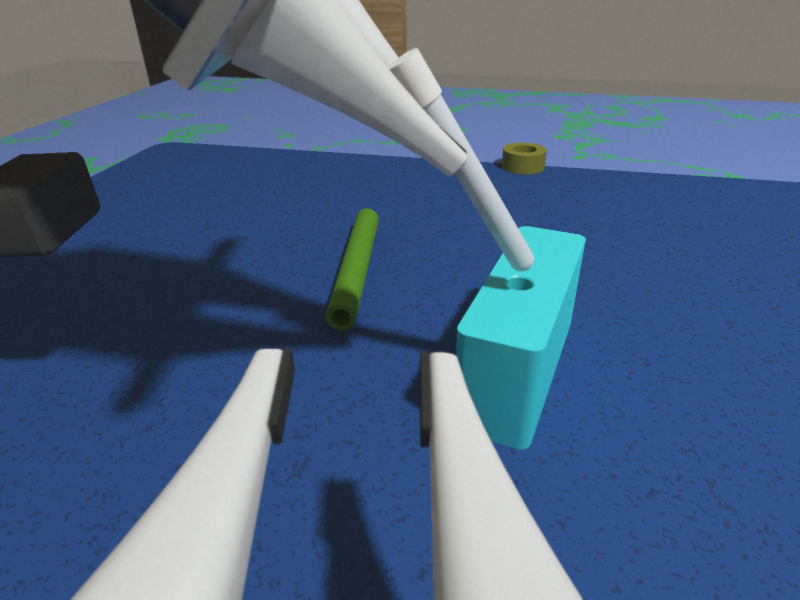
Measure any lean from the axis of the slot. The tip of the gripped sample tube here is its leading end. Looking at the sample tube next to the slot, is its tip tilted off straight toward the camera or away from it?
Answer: Its tip is tilted off away from the camera.
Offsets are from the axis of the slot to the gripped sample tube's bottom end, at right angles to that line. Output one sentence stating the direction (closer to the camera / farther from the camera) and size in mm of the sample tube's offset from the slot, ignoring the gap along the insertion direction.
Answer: The sample tube is 4.7 mm closer to the camera.
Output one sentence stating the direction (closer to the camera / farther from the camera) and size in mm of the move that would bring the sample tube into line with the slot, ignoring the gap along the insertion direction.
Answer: Move it 4.7 mm farther from the camera.
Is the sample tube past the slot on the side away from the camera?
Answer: No
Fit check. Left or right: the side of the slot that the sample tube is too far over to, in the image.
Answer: Right
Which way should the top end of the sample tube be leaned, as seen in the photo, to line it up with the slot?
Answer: Right
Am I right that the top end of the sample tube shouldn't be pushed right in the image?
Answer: No
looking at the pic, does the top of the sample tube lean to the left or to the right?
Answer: left
